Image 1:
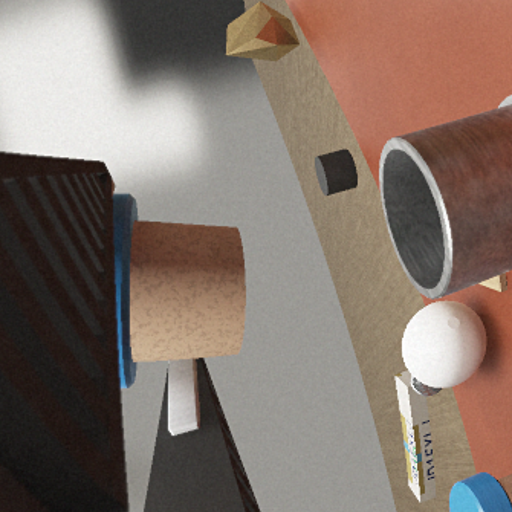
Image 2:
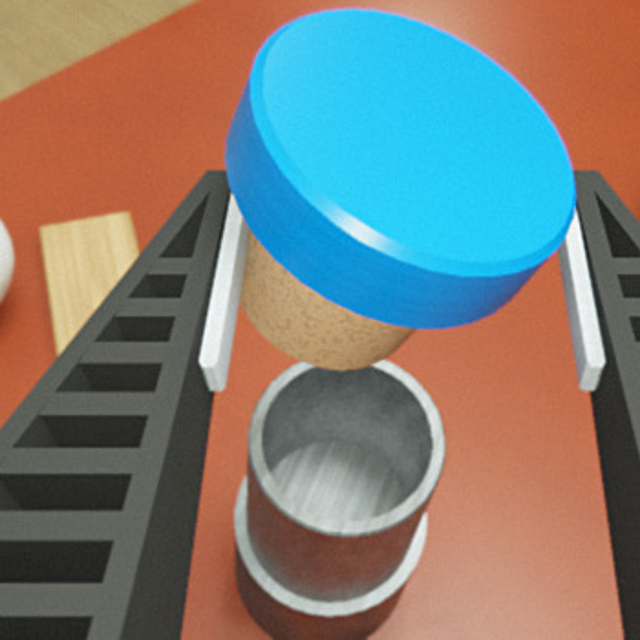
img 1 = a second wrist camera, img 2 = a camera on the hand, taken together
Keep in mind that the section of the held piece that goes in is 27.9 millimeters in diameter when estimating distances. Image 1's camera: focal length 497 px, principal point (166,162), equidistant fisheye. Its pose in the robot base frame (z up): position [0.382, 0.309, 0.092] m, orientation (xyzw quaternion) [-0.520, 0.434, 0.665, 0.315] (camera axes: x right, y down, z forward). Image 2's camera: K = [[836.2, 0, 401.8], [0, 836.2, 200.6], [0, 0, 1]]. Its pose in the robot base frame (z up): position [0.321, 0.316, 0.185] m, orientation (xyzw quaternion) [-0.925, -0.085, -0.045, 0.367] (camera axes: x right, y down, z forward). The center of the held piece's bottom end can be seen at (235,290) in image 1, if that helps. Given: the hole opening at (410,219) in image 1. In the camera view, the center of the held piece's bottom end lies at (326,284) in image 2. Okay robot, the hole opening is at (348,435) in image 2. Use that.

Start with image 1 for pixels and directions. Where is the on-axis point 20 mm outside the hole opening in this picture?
(316,247)

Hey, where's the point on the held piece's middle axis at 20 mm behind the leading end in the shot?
(135,291)

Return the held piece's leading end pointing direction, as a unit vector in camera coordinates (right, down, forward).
[1.00, 0.00, 0.00]

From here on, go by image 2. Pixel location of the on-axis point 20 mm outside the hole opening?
(361,372)

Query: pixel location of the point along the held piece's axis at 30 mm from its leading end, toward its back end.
(419,134)

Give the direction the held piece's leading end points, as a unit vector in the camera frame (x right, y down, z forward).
[-0.40, 0.62, 0.67]

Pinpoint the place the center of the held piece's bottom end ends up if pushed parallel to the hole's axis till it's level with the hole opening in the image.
(309,416)

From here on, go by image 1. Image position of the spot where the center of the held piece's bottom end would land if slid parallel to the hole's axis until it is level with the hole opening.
(406,242)

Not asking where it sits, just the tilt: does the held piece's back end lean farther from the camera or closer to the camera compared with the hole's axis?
Closer

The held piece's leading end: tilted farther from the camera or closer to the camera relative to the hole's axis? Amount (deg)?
Farther, 8.4°

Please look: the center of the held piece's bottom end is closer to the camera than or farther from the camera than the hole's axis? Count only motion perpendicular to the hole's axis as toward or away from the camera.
Farther

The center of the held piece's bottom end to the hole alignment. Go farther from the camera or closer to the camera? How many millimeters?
Closer, 6.1 mm

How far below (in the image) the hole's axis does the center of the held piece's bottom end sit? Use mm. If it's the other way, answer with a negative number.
+4.1
